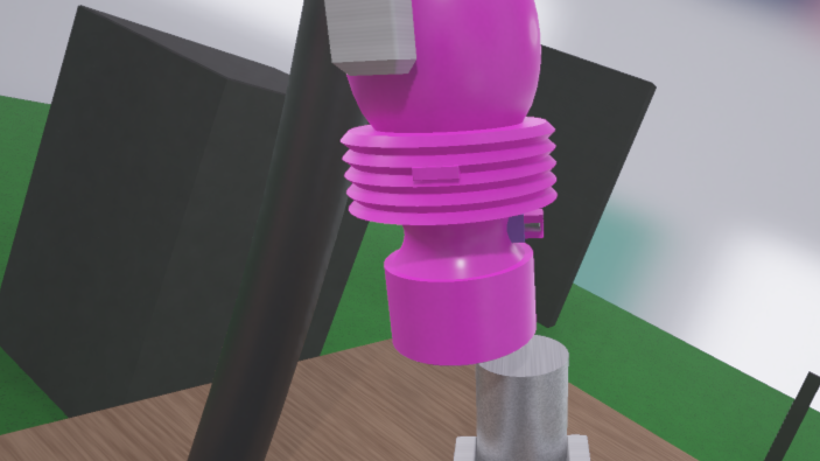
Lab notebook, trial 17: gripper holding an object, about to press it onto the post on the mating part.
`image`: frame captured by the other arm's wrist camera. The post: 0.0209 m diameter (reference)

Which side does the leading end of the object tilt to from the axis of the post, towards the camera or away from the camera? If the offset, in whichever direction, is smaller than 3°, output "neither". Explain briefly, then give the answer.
If it were straight, the object would be seen about 66° from end-on
It's seen about 65° from end-on
Its tail end leans 66 - 65 = 1° towards the camera, so its leading end points away from the camera
So: neither

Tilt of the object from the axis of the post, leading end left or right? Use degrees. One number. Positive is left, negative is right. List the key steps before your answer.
Leading end at (465, 331)
50 mm back along its center line: (446, 75)
If it were straight, that would be at (458, 75)
The difference has a component of 12.6 px left
At about 5.59 px/mm, that's 12.6 / 5.59 = 2.3 mm
Its tail end leans asin(2.3 / 50) = 3° that way, so its leading end points right
So: -3

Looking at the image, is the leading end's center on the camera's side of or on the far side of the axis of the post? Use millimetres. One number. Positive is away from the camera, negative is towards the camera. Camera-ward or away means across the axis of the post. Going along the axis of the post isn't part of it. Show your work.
Leading end at (465, 331), post at (521, 353)
Gap along the axis ≈ 10.2 mm
Pushed straight on, it lands at (466, 377)
Its miss has a component of 21.9 px towards the camera
Scale that way ≈ 2.21 px/mm
Offset = 21.9 / 2.21 = 9.9 mm
So: -9.9

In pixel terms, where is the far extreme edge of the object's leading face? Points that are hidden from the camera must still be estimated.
(468, 303)

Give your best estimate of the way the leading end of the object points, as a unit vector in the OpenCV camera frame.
[0.04, 0.97, 0.25]

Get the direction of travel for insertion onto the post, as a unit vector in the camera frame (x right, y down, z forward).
[-0.01, 0.97, 0.23]
